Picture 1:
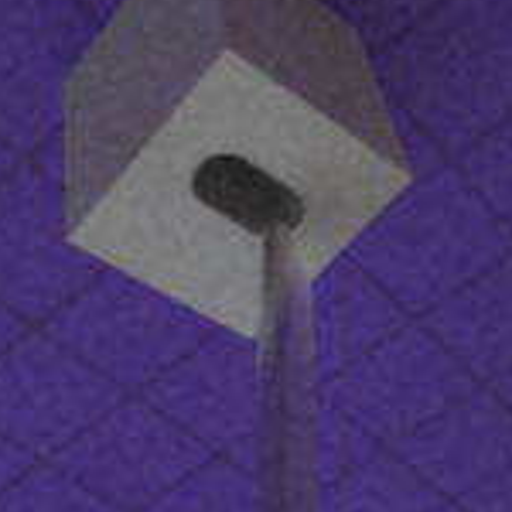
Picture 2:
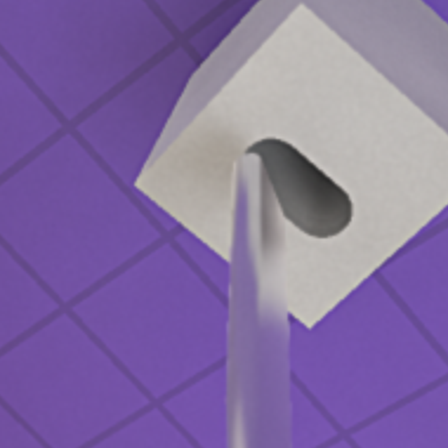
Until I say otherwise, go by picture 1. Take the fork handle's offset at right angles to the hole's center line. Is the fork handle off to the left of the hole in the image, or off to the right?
It's off to the right.

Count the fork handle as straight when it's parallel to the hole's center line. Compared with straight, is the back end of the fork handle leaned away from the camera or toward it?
Toward the camera

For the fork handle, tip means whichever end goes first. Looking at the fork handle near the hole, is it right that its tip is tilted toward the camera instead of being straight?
No

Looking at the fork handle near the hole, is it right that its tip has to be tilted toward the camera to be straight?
Yes

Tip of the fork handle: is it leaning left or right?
Right.

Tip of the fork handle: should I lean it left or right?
Left.

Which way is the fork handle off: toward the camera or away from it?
Away from the camera, 5 mm.

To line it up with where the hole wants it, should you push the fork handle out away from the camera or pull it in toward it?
Pull in

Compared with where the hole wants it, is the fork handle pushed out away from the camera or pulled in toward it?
Pushed out

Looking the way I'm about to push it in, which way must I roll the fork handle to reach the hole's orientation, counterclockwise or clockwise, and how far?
Counterclockwise, 31°.
